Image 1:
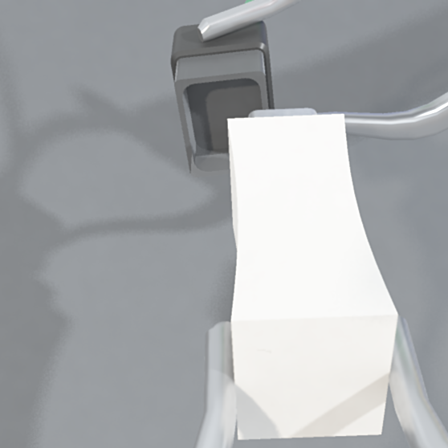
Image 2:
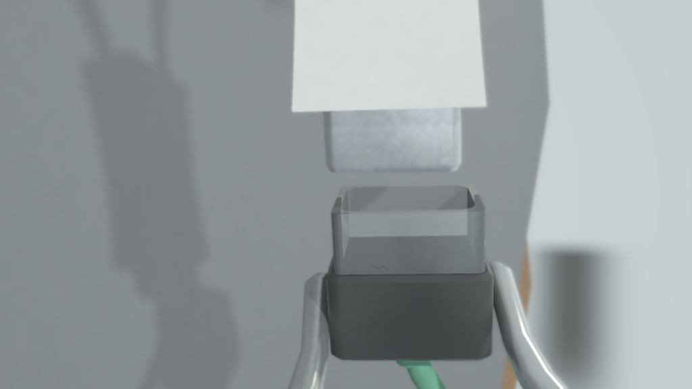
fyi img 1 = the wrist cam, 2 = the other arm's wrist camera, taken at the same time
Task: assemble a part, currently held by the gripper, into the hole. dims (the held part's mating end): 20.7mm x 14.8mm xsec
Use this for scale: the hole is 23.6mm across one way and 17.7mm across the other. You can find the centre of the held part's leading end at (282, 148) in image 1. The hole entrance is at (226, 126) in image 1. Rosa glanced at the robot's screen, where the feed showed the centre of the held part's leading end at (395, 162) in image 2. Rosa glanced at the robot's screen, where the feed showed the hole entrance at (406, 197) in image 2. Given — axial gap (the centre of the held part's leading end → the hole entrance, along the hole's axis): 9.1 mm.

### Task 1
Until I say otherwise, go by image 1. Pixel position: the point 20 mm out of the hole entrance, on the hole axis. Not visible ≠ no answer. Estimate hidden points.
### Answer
(226, 174)

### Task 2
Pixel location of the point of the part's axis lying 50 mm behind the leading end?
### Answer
(301, 304)

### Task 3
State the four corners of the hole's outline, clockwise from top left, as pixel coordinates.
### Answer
(180, 85), (259, 76), (268, 165), (195, 172)

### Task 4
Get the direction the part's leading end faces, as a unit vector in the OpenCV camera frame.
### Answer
[-0.02, -0.62, 0.79]

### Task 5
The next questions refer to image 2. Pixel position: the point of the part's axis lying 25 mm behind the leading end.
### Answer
(391, 1)

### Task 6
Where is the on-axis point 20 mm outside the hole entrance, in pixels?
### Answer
(404, 88)

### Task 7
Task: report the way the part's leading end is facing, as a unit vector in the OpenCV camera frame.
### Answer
[0.05, 0.97, 0.25]

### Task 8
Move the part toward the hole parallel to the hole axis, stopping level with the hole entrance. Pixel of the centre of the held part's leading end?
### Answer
(397, 216)

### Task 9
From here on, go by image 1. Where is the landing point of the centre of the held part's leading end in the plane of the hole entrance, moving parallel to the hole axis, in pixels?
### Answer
(279, 127)

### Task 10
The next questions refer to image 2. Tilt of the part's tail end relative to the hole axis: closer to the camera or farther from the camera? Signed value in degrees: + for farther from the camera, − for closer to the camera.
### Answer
0

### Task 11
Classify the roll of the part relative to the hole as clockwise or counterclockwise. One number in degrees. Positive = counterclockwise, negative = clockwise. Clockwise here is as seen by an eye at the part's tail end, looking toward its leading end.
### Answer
-4

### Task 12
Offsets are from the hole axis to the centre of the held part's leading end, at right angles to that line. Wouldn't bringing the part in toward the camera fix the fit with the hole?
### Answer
No

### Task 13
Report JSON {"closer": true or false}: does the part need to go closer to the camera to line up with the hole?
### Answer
{"closer": false}

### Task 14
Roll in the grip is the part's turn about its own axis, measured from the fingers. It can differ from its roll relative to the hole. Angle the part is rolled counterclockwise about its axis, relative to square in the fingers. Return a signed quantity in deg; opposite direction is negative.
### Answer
-2

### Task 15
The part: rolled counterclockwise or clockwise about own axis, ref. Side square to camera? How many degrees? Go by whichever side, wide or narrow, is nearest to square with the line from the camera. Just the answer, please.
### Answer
clockwise, 5 degrees

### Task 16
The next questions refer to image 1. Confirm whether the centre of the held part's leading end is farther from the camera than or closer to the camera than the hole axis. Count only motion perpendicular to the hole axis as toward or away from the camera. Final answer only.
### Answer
farther
